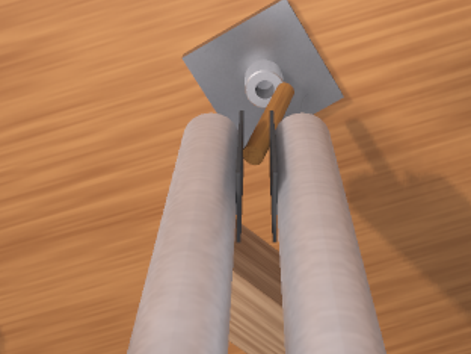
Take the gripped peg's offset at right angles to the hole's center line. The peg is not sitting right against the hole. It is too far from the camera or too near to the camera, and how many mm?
Too near to the camera, by 3.6 mm.

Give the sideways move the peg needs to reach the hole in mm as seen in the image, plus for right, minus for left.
-5.6 mm

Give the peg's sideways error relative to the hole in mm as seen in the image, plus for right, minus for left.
+5.6 mm

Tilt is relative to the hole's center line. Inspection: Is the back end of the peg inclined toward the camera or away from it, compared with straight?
The back end is inclined 6° away from the camera.

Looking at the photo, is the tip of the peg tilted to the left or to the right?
To the right.

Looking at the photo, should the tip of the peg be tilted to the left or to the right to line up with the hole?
To the left.

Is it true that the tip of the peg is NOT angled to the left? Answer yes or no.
yes
